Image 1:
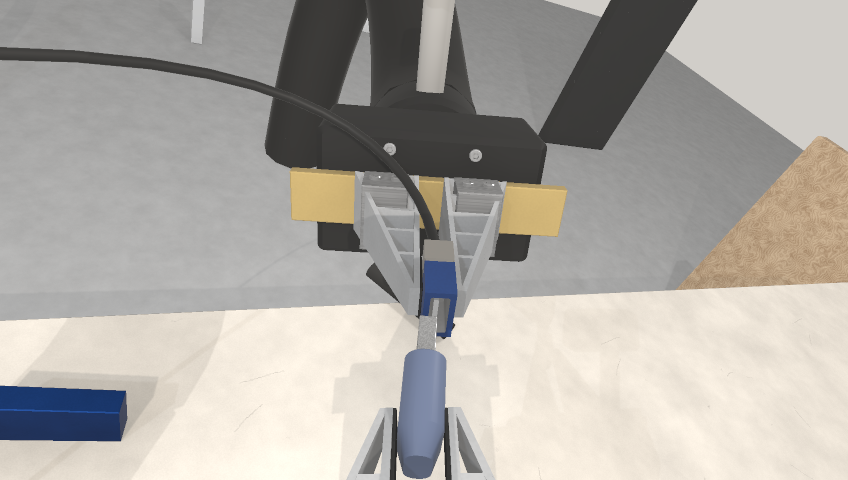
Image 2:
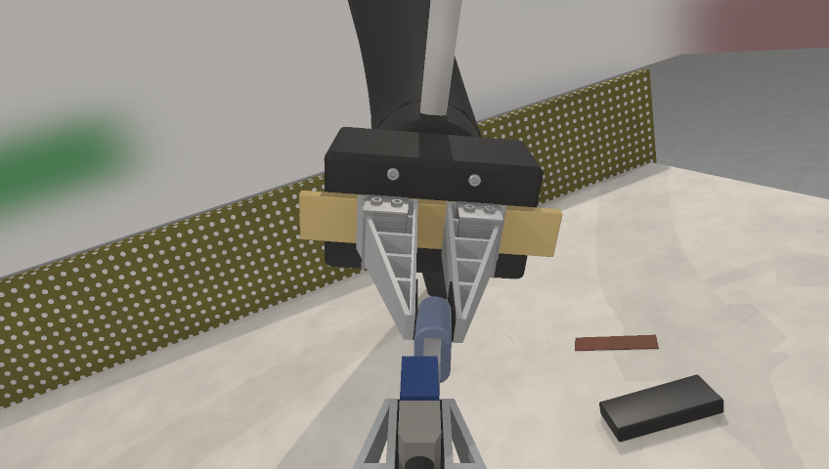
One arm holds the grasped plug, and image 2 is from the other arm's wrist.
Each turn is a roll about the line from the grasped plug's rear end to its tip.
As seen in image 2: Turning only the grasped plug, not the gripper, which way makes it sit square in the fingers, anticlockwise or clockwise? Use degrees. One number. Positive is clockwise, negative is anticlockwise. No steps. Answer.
+3.8
